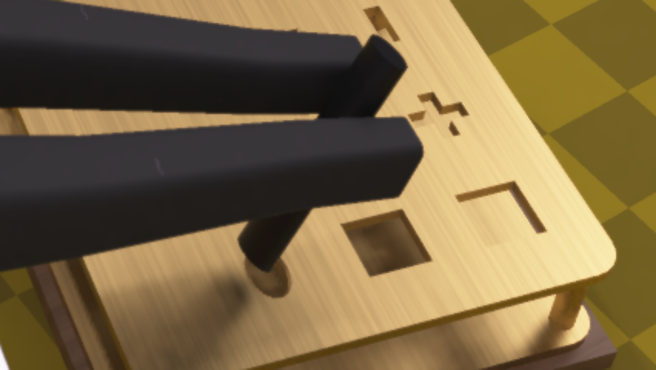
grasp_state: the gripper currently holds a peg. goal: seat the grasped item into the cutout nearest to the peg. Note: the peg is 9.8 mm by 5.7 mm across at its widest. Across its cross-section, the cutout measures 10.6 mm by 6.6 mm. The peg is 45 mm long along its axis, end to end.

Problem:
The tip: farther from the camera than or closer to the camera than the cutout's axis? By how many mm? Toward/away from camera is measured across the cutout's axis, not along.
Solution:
Closer, 1 mm
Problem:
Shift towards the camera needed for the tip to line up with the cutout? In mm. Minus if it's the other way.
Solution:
-1
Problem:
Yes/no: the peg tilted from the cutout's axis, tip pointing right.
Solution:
No
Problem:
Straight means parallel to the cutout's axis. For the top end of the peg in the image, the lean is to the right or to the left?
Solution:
right
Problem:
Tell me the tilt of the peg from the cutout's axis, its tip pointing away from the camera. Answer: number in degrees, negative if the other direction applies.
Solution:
-22.1
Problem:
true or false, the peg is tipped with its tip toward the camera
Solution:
true
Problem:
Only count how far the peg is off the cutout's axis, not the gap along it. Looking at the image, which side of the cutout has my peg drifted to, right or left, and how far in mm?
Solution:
Left, 3 mm
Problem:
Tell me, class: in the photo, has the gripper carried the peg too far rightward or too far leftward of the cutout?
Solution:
It has carried it too far leftward.
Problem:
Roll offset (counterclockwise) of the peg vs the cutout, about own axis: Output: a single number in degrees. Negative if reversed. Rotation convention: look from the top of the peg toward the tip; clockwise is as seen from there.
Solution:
0.0
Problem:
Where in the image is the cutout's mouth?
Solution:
(267, 272)
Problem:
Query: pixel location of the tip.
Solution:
(254, 253)
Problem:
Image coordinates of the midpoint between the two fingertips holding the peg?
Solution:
(373, 115)
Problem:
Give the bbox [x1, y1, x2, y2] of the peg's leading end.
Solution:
[237, 234, 271, 272]
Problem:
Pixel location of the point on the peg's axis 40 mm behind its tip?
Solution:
(372, 76)
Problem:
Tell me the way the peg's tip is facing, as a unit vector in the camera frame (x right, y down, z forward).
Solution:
[-0.46, 0.80, 0.38]
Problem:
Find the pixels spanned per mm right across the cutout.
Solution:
5.7
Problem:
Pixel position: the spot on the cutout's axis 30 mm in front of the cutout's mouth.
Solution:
(289, 161)
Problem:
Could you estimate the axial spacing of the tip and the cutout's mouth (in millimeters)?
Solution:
5 mm
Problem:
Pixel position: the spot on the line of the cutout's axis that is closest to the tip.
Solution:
(271, 253)
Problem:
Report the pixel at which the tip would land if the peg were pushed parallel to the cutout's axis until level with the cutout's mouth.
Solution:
(251, 272)
